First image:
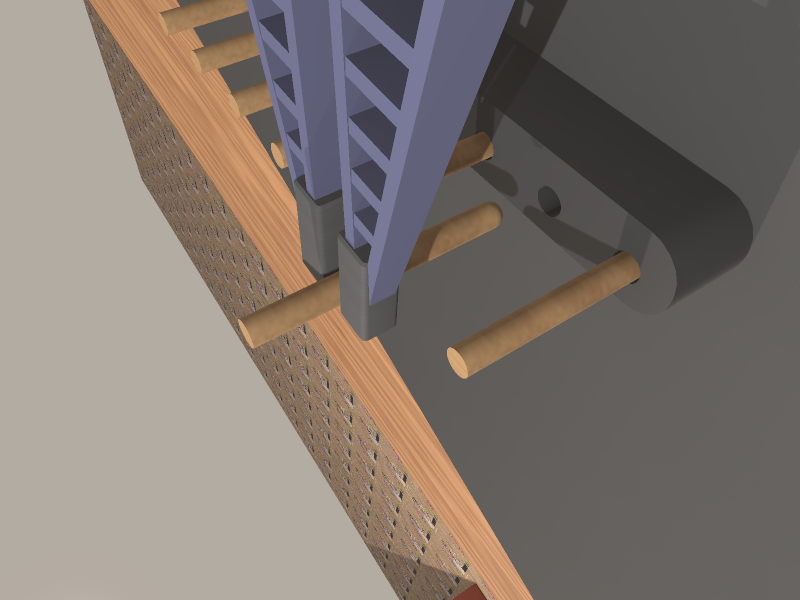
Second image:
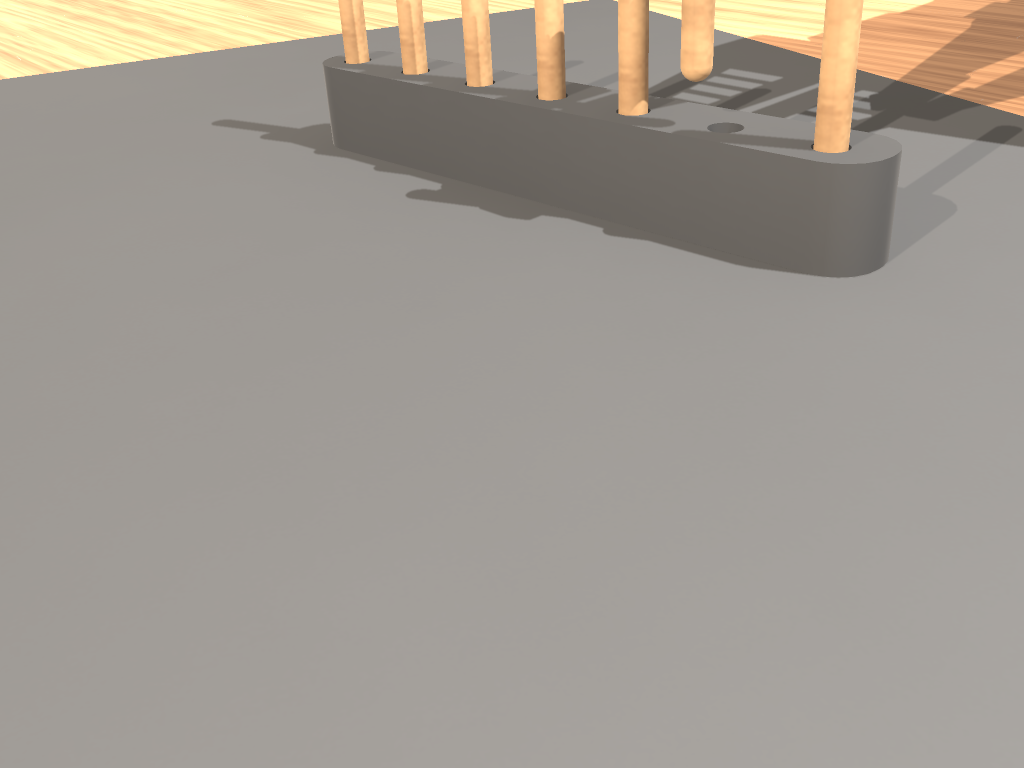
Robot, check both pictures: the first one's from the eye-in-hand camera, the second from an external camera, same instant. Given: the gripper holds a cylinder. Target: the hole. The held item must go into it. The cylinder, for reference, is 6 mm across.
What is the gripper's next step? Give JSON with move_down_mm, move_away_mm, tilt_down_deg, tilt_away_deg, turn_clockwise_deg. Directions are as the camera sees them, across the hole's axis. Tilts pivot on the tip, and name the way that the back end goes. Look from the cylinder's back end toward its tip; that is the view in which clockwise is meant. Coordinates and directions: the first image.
{"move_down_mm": 2.9, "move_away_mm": -5.1, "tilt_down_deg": 0, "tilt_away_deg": 0, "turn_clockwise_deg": 0}
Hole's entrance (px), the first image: (549, 201)
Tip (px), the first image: (499, 210)
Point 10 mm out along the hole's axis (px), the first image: (512, 219)
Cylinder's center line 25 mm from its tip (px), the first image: (400, 258)
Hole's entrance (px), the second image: (725, 127)
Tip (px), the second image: (696, 81)
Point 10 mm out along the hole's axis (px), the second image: (727, 74)
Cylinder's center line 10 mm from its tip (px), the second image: (697, 26)
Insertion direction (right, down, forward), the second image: [0.05, 0.87, 0.48]
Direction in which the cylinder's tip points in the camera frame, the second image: [0.05, 0.87, 0.49]
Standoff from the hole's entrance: 8.6 mm
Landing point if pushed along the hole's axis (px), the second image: (694, 126)
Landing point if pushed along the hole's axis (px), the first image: (530, 195)

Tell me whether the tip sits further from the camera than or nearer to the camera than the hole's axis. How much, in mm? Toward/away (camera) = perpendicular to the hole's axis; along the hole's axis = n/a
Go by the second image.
1.1 mm further
